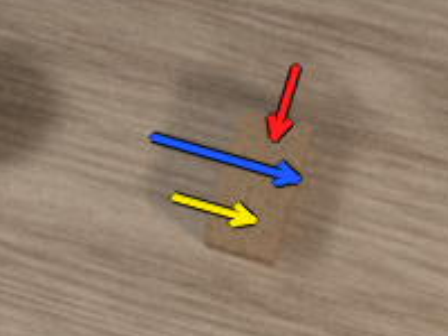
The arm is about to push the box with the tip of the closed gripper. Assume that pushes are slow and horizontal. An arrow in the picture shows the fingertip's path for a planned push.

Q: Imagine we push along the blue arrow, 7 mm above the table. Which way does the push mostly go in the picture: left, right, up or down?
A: right

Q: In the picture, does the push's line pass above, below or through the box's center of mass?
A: Above it

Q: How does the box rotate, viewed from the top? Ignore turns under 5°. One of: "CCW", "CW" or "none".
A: CW
